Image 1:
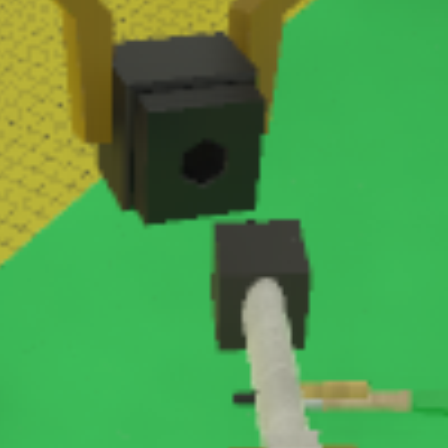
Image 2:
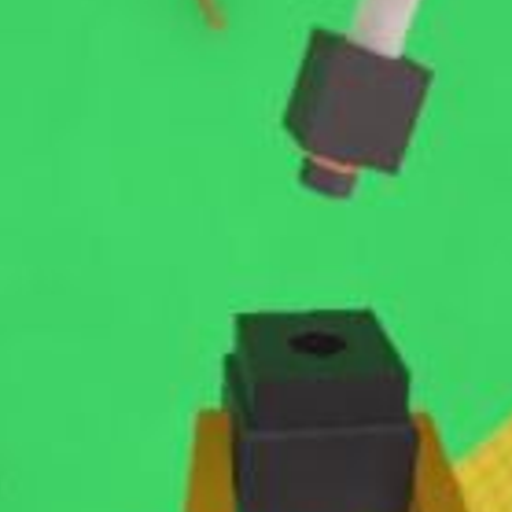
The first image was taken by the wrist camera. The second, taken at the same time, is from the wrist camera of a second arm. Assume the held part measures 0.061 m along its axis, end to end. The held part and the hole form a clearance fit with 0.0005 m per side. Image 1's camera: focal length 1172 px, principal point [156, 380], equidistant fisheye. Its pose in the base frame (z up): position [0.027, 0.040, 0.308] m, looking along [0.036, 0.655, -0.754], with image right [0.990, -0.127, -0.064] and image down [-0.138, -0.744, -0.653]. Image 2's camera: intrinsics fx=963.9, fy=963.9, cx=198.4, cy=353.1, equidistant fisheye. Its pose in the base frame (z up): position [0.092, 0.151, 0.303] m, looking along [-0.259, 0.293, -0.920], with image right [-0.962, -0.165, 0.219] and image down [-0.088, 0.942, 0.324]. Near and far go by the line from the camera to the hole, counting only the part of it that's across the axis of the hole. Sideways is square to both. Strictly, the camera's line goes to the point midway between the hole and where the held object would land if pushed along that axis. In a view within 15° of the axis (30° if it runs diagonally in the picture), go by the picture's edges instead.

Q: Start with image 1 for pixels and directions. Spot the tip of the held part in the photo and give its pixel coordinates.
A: [250, 238]
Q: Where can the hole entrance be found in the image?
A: [204, 163]
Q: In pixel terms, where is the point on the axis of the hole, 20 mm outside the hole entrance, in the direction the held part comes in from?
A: [252, 230]
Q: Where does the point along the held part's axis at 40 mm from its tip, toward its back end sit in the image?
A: [282, 422]
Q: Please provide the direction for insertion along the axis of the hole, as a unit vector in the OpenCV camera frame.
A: [-0.31, -0.63, 0.71]
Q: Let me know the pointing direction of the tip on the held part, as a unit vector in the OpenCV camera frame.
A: [-0.03, -0.64, 0.77]
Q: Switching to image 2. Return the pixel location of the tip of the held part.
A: [323, 189]
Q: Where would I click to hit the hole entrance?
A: [318, 341]
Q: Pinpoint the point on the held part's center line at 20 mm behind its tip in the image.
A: [376, 34]
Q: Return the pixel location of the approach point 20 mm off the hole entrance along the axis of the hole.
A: [325, 191]
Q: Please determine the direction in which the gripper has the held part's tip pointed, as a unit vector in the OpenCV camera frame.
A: [-0.28, 0.87, 0.41]
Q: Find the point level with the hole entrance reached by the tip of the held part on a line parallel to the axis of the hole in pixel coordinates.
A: [316, 337]
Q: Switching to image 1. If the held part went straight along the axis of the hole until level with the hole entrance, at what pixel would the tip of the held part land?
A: [203, 170]
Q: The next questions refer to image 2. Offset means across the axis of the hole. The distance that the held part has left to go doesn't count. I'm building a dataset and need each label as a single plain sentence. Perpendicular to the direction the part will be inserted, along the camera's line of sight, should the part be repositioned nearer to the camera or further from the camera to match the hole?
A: It should be repositioned nearer to the camera.
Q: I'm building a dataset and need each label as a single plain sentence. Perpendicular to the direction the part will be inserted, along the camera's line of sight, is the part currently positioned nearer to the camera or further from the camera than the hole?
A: It is positioned further from the camera.
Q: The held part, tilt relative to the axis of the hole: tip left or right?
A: left
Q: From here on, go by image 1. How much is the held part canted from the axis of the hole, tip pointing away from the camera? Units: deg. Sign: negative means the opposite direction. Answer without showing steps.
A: 10
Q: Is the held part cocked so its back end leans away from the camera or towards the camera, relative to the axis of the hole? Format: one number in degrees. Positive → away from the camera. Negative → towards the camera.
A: -10
